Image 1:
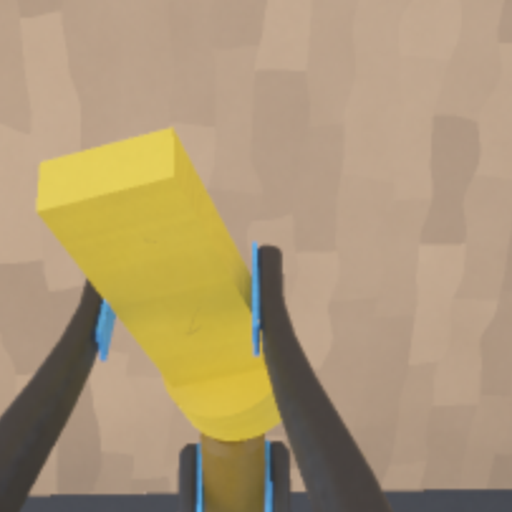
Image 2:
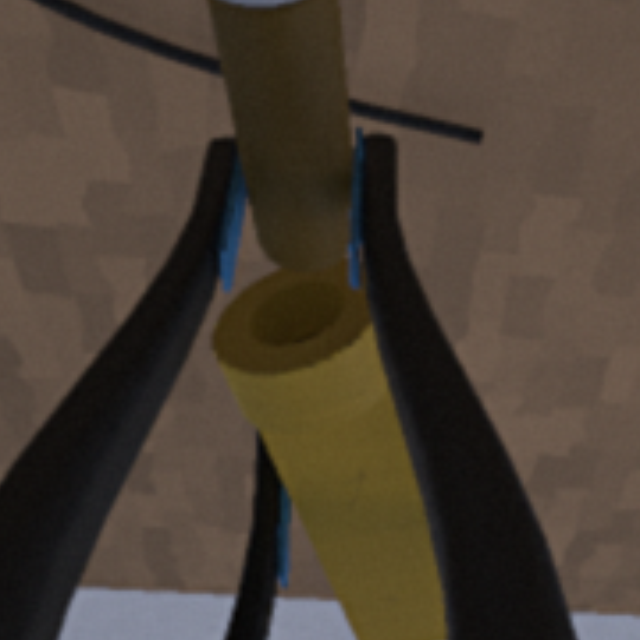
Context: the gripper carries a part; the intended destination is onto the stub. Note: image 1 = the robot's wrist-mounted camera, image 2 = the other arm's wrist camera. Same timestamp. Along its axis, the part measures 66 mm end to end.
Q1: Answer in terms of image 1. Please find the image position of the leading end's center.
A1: (241, 381)
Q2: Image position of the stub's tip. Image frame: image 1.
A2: (231, 428)
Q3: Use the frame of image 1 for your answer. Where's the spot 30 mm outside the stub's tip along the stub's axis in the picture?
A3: (224, 307)
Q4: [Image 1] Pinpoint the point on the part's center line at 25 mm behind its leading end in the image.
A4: (199, 316)
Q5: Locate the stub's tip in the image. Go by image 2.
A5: (308, 234)
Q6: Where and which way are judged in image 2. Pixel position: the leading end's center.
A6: (297, 312)
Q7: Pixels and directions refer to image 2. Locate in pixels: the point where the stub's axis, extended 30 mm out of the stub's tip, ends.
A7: (324, 339)
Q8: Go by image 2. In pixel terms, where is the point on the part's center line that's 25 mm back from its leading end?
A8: (351, 441)
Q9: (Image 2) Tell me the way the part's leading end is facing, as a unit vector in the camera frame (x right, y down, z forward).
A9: [-0.28, -0.83, -0.49]
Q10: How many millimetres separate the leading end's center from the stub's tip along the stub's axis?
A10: 14.9 mm
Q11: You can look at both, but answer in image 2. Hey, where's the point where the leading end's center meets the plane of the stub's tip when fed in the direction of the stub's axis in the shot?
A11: (287, 258)
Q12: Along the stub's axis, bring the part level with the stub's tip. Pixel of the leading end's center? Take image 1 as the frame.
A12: (244, 439)
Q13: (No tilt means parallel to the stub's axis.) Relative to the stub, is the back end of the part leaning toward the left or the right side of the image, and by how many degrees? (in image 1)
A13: Toward the left side, 15.9 degrees
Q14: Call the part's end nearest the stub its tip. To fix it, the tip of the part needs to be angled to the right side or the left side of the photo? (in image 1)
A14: It needs to be angled to the left side.
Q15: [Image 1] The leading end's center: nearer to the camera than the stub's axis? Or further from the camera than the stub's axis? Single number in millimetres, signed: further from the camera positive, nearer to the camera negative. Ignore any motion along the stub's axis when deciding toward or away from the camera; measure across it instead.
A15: -3.6
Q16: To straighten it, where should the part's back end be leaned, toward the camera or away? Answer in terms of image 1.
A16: It should be leaned away from the camera.
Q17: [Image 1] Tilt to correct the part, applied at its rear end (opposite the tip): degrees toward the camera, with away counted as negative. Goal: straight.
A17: -23.7°
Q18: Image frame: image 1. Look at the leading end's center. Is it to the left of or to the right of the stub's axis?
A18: right
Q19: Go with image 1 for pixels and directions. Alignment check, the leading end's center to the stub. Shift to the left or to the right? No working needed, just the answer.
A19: left
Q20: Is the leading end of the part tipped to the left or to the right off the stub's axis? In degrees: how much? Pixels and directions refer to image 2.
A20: 10.8 deg left
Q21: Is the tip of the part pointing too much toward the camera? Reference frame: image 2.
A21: No
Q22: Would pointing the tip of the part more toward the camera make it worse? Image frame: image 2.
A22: No
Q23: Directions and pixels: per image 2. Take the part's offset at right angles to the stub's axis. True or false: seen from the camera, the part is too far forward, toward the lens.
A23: True
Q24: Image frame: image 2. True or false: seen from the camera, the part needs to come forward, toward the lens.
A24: False
